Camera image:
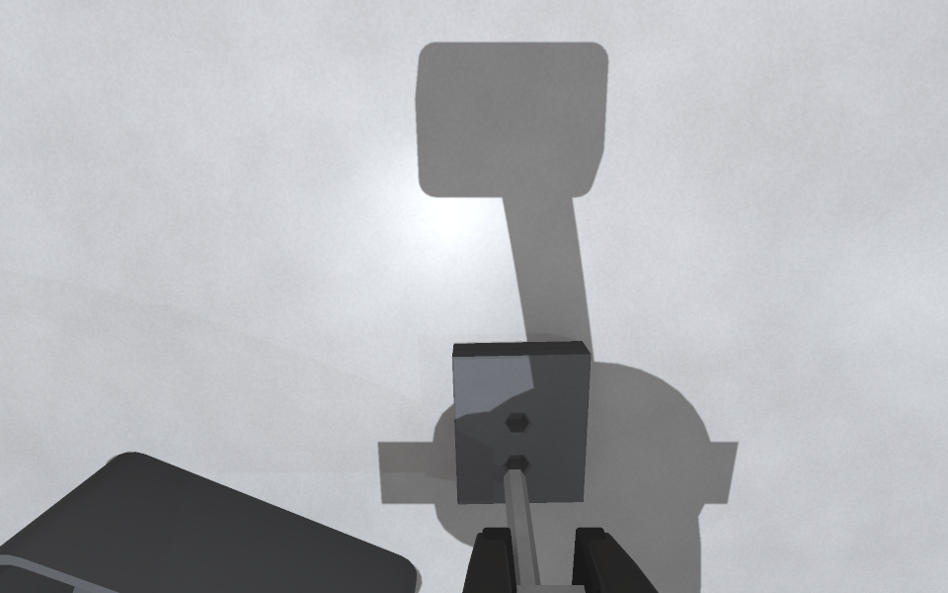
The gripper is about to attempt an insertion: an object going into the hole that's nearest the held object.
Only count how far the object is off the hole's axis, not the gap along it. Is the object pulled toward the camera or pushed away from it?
pushed

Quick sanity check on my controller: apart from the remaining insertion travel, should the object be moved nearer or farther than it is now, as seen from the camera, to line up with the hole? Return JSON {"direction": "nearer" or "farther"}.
{"direction": "nearer"}

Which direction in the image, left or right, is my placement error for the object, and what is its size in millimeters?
Left, 1 mm

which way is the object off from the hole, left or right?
left

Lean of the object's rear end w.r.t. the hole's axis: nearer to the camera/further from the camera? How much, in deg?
9° further
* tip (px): [514, 475]
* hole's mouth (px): [517, 465]
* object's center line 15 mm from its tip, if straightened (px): [520, 519]
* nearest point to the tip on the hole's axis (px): [517, 467]
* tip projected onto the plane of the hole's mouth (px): [514, 474]
